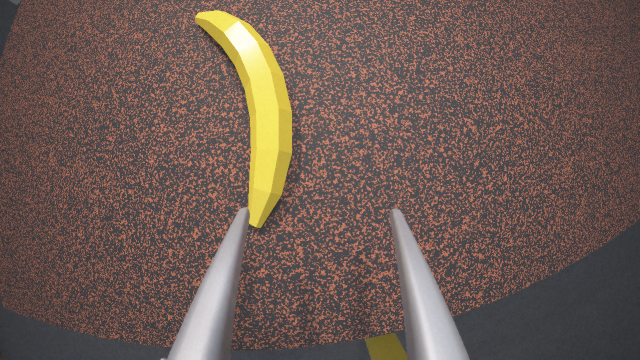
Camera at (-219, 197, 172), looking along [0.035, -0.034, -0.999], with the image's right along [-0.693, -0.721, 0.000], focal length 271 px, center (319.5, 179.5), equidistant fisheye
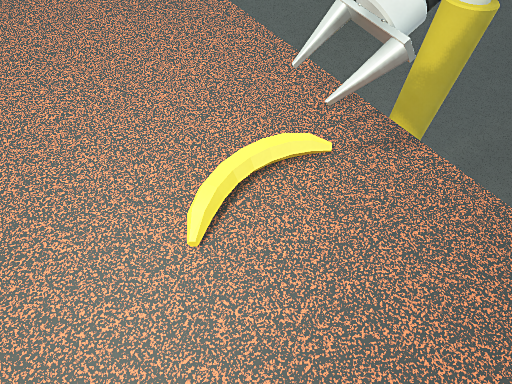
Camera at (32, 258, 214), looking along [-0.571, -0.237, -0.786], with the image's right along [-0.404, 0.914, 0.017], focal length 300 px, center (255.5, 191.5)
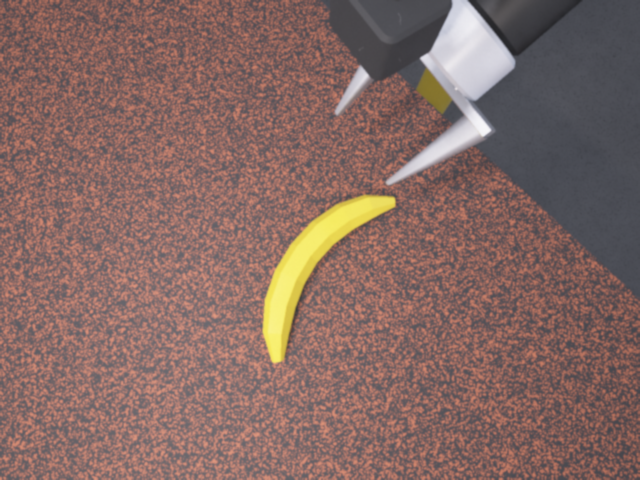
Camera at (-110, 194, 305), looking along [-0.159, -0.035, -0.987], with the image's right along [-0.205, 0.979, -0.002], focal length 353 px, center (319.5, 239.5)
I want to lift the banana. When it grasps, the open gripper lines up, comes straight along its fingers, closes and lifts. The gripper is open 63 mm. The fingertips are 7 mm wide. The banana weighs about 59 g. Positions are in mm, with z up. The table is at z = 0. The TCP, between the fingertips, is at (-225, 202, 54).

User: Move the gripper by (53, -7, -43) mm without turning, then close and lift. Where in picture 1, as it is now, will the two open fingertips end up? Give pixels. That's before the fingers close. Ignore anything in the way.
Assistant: (220, 138) and (319, 136)

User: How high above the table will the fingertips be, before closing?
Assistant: 10 mm

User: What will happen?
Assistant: It's held firmly, and lifts cleanly.
